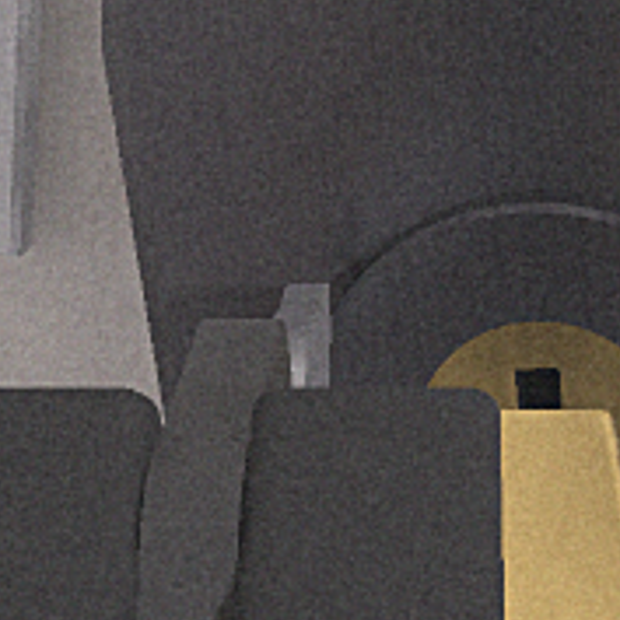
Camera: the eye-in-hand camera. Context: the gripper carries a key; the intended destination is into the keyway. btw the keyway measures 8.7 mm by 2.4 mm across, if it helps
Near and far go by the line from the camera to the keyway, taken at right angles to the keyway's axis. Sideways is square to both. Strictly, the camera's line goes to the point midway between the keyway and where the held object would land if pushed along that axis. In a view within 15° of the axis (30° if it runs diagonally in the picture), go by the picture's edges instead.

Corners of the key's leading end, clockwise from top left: x=295, y=283, x=329, y=283, x=330, y=327, x=296, y=327
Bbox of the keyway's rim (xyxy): [514, 367, 571, 515]
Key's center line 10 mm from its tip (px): x=299, y=369
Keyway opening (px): x=543, y=442

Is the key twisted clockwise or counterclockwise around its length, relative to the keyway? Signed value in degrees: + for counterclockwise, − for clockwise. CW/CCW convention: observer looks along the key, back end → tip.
-5

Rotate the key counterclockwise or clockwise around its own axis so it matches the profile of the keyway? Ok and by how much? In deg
Counterclockwise, 5 deg
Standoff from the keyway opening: 1.5 mm

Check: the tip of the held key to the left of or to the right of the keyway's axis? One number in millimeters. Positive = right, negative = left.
-14.3

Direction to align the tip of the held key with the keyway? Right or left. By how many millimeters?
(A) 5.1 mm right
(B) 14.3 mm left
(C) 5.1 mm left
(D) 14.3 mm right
D
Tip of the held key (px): x=312, y=305
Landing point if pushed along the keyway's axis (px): x=318, y=296

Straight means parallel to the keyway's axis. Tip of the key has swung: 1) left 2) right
1

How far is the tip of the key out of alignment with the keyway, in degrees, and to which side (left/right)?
7 degrees, left
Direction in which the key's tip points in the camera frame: [0.00, -0.39, 0.92]

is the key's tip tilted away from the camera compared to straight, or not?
yes

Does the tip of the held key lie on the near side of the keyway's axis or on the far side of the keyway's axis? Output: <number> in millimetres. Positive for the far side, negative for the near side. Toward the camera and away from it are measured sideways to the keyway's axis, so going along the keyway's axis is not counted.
-2.7

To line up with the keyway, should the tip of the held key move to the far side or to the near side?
Far side
